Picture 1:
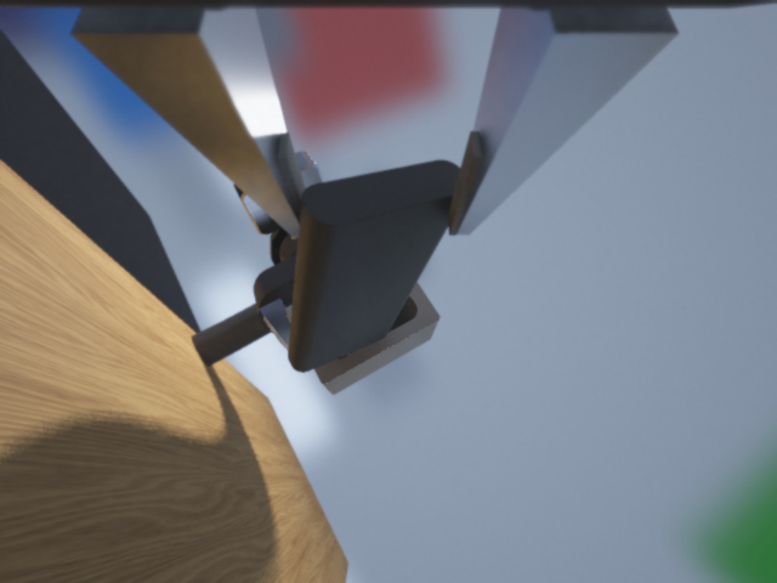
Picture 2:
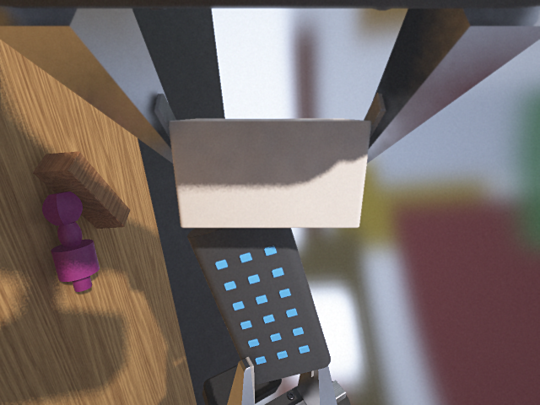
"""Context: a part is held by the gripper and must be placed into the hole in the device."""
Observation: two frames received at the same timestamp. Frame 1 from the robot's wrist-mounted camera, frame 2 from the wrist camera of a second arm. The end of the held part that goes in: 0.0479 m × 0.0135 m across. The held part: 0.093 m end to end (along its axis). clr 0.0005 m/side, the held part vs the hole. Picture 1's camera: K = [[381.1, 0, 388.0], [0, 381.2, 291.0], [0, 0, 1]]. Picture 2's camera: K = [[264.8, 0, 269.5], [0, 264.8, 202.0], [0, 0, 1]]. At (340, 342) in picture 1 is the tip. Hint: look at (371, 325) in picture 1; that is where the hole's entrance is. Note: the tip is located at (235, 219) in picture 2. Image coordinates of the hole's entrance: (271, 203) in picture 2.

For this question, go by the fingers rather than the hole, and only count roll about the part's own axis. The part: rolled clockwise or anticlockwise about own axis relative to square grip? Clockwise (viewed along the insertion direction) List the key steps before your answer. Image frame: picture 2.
Across its tip, its midline runs from (188, 233) to (284, 205)
Square in the fingers, that would run from (187, 242) to (276, 200)
So it's rolled about 29° anticlockwise
Final answer: Anticlockwise
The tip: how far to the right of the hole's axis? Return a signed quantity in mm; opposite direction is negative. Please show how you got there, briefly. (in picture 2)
Tip at (235, 219), hole at (271, 203)
Gap along the axis ≈ 8.9 mm
Pushed straight in, it lands at (234, 201)
Its miss has a component of 37.1 px to the left
Scale that way ≈ 2.19 px/mm
Offset = 37.1 / 2.19 = 16.9 mm
Final answer: -16.9
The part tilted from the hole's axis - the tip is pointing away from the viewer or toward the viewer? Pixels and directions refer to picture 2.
Away
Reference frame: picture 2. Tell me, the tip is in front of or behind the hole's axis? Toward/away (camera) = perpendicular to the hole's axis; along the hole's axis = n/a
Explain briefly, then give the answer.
Picture 2: tip at (235, 219), hole at (271, 203)
Picture 1: tip at (340, 342), hole at (371, 325)
Let g be the gap along the axis, d the offset away from picture 2's camera, and s the offset to the right in picture 2
s ≈ -17.0 mm
In picture 2 it looks 7.7 mm out along the axis: 0.95 g - 0.32 d - 0.02 s = 7.7
In picture 1 it looks -5.9 mm out along the axis: 0.3 g - 0.9 d + 0.32 s = -5.9
Solving: g = 8.9 mm, d = 3.5 mm
Final answer: Behind
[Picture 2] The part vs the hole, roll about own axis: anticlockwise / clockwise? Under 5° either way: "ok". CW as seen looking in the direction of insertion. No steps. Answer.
ok
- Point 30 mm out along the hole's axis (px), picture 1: (369, 303)
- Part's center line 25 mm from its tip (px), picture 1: (349, 315)
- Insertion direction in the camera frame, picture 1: [-0.01, 0.38, 0.92]
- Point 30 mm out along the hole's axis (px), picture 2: (271, 261)
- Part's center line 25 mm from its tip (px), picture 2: (252, 264)
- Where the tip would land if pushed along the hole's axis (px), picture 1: (342, 346)
